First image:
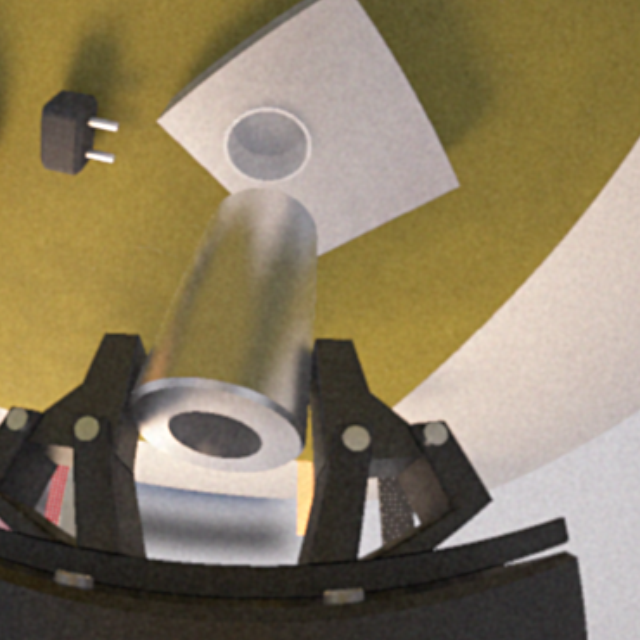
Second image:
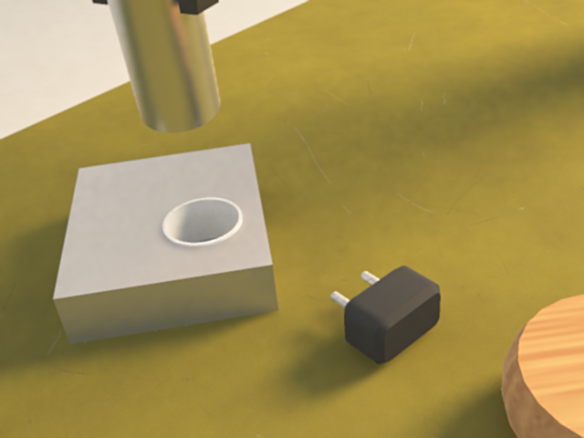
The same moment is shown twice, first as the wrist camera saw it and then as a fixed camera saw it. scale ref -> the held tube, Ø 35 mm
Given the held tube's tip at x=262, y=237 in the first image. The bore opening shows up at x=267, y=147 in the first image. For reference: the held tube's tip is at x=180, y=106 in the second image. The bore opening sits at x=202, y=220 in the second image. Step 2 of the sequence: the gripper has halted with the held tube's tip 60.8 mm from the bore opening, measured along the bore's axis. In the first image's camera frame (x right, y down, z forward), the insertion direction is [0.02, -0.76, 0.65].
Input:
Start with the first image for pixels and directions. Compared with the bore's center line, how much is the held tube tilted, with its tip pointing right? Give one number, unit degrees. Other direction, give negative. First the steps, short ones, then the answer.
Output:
Tip at x=262, y=237
50 mm back along its center line: x=233, y=357
If it were straight, that would be at x=256, y=377
The difference has a component of 23.3 px left
At about 4.35 px/mm, that's 23.3 / 4.35 = 5.4 mm
Its tail end leans asin(5.4 / 50) = 6° that way, so its tip points right
Answer: 6
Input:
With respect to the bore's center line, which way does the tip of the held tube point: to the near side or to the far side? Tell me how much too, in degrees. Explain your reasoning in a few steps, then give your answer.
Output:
Tip at x=262, y=237
50 mm back along its center line: x=233, y=357
If it were straight, that would be at x=256, y=377
The difference has a component of 15.7 px to the near side
At about 2.17 px/mm, that's 15.7 / 2.17 = 7.2 mm
Its tail end leans asin(7.2 / 50) = 8° that way, so its tip points to the far side
Answer: 8° to the far side
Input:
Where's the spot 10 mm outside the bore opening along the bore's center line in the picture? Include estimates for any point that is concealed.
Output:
x=266, y=158
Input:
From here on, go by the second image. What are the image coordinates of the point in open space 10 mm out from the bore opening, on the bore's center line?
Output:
x=199, y=203
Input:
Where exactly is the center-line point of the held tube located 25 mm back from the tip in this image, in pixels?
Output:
x=168, y=57
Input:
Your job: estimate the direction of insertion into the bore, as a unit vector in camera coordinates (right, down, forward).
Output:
[0.09, 0.81, 0.58]
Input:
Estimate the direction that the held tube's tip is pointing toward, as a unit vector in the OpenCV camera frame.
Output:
[0.07, 0.69, 0.72]
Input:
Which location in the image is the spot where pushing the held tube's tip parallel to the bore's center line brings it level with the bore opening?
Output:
x=202, y=220
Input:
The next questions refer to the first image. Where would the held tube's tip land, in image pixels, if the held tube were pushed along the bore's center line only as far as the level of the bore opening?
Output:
x=267, y=147
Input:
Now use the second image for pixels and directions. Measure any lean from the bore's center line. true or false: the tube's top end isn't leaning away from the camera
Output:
true
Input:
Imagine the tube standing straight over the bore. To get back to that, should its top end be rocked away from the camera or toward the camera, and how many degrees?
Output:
Away from the camera, 10 degrees.
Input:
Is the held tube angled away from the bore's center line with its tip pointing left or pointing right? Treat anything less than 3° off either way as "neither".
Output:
neither
